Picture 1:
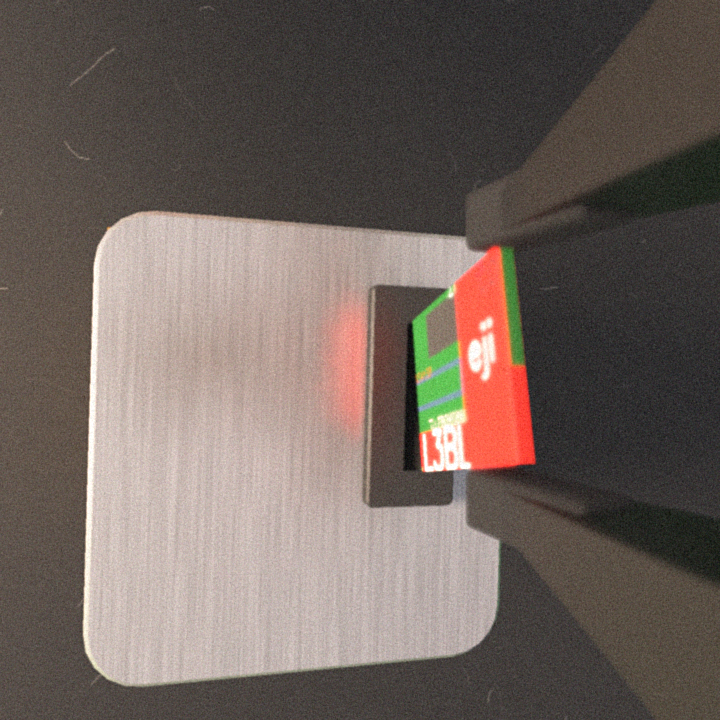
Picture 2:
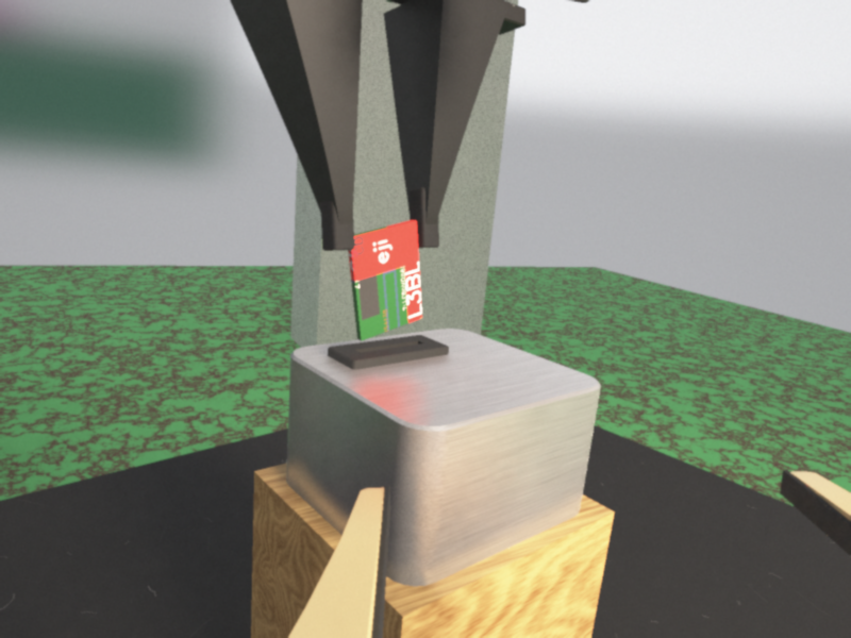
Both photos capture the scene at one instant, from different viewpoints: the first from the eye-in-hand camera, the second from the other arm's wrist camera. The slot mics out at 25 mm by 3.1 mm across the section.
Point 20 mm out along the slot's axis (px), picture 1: (461, 406)
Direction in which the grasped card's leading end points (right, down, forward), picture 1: [-0.21, 0.20, 0.96]
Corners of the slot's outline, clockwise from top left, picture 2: (354, 349), (418, 340), (424, 343), (360, 352)

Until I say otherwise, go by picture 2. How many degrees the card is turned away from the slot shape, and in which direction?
1.6° counterclockwise

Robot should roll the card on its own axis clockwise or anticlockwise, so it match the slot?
clockwise

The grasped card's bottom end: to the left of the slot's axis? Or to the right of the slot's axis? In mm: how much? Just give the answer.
0.3 mm left

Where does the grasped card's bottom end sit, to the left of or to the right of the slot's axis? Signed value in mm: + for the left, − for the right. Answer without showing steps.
0.3
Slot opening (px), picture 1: (414, 396)
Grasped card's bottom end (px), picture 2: (390, 328)
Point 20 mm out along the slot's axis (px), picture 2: (395, 284)

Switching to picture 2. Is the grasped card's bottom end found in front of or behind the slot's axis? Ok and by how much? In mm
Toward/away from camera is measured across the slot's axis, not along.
0.9 mm in front
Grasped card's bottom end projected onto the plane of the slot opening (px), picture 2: (389, 347)
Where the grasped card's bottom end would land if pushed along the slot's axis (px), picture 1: (411, 392)
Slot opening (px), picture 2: (390, 346)
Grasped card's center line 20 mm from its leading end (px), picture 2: (385, 267)

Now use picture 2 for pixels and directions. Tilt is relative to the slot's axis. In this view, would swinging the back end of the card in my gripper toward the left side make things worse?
Yes

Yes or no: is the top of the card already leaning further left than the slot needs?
yes
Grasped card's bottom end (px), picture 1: (423, 394)
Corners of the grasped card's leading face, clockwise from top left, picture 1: (412, 321), (424, 321), (435, 470), (422, 471)
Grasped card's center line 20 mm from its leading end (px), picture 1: (472, 371)

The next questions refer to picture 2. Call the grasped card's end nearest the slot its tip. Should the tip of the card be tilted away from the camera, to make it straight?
No
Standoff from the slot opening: 6.1 mm
